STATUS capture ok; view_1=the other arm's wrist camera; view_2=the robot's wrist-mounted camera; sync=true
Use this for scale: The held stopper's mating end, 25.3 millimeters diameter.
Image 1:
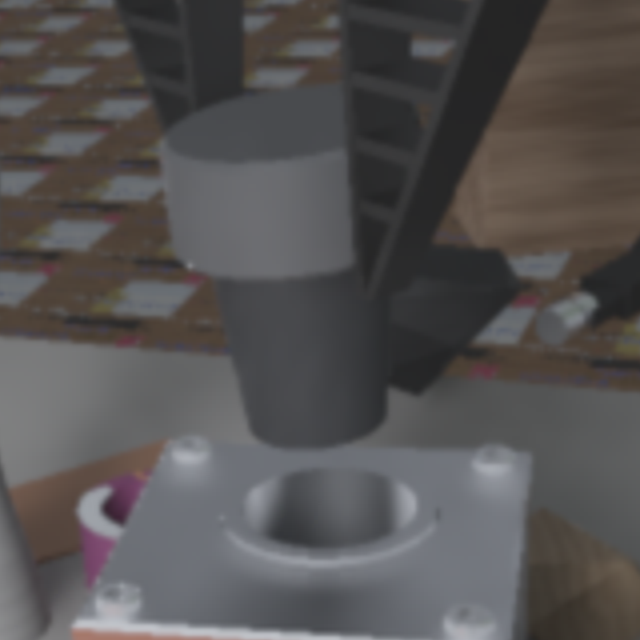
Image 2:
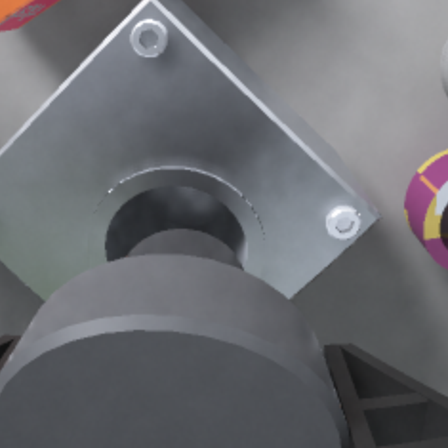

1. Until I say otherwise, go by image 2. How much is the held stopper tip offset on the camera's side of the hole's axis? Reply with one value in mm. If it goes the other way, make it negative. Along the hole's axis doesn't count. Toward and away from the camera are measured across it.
0.4
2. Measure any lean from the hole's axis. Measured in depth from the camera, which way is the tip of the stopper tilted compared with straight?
Away from the camera
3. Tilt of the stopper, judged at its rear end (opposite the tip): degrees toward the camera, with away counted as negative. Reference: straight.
4°
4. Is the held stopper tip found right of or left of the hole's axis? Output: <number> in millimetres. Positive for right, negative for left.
2.2
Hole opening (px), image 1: [328, 506]
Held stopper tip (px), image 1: [317, 418]
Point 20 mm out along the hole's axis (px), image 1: [325, 385]
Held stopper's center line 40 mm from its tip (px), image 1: [290, 158]
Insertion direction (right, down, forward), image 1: [0.11, 0.87, 0.48]
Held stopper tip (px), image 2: [182, 287]
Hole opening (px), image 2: [175, 251]
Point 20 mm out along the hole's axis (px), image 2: [165, 305]
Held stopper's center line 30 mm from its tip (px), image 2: [171, 389]
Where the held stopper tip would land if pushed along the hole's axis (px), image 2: [187, 251]
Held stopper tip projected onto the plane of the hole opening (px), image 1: [319, 501]
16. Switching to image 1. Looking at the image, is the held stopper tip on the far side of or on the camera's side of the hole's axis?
Far side
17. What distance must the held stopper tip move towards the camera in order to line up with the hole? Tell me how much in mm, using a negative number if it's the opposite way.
1.8
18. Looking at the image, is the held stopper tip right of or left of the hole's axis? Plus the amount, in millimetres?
Left, 1.3 mm
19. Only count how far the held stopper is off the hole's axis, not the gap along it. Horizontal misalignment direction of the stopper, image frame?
left
